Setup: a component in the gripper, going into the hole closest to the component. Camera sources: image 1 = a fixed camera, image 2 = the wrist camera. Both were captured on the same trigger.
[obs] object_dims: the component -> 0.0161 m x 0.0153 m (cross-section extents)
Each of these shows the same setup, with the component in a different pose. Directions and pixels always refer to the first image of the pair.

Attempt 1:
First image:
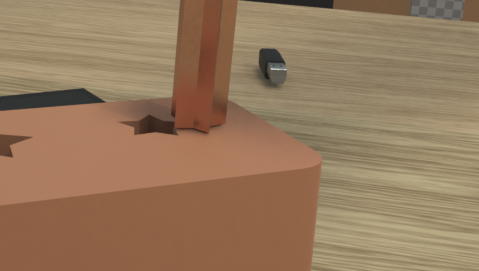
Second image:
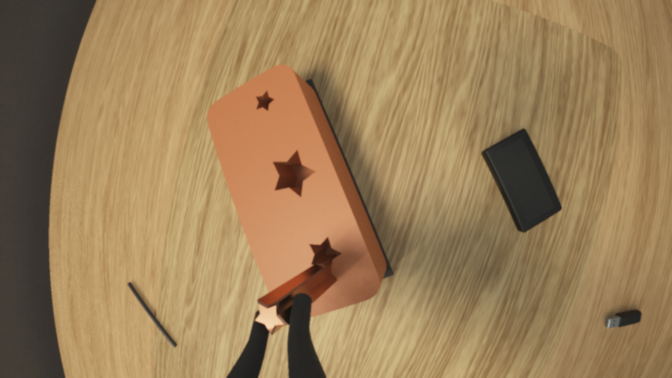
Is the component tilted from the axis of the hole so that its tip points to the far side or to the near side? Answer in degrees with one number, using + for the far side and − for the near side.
4
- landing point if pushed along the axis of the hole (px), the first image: (196, 126)

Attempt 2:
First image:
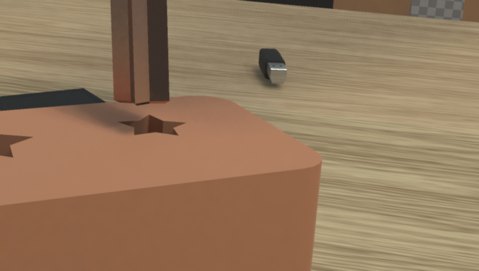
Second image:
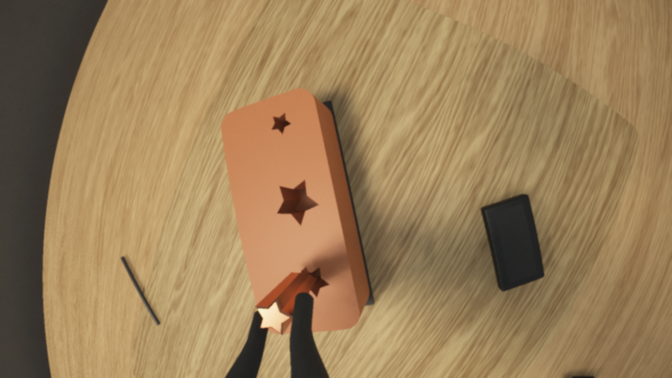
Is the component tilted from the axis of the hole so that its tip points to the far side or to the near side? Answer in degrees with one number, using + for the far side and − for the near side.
-8
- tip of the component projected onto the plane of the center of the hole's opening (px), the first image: (143, 129)

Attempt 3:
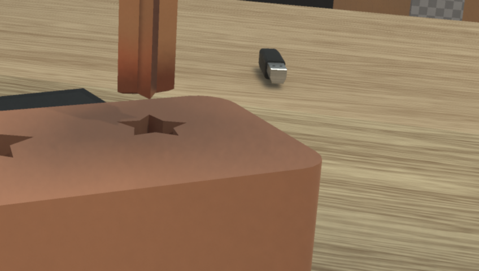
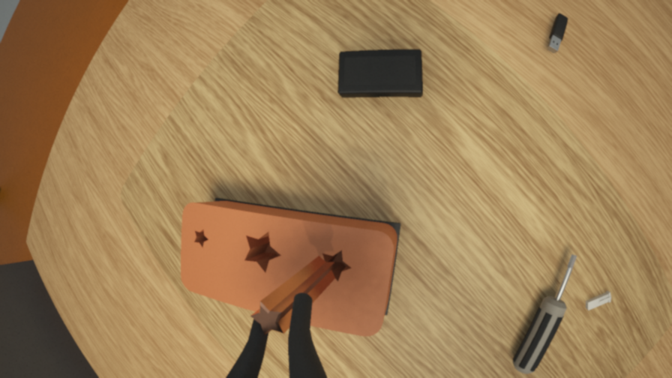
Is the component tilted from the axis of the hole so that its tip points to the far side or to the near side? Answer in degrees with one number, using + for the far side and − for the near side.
7
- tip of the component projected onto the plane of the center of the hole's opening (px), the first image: (142, 126)

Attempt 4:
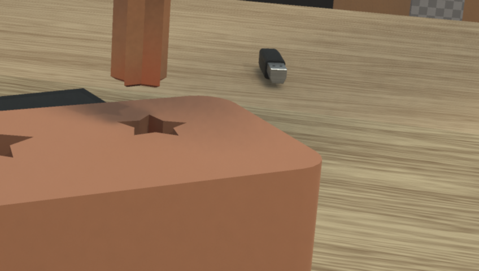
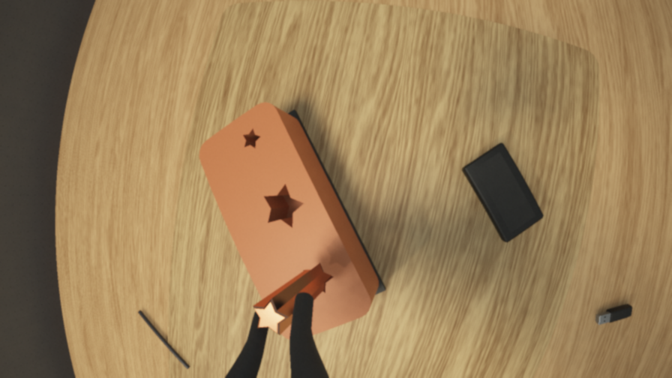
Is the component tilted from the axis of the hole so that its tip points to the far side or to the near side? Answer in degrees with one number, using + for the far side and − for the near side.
0
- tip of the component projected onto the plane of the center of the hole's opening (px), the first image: (137, 120)

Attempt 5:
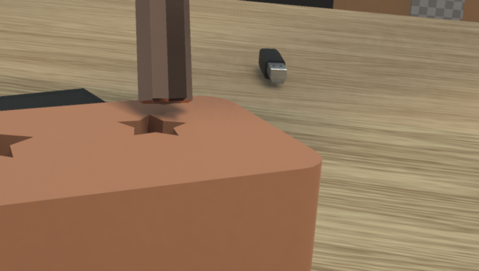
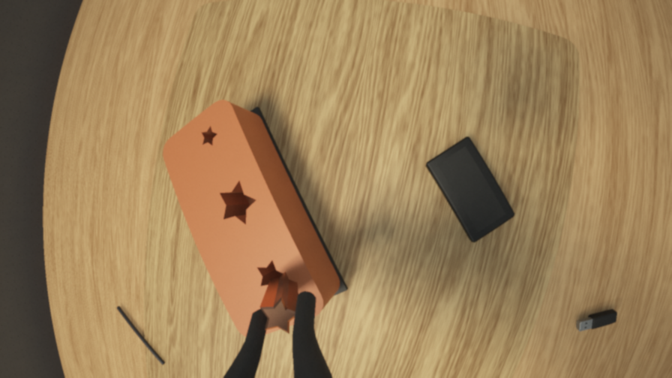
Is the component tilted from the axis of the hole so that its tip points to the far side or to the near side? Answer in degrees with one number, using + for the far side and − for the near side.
-22
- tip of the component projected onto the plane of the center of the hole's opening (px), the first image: (166, 115)
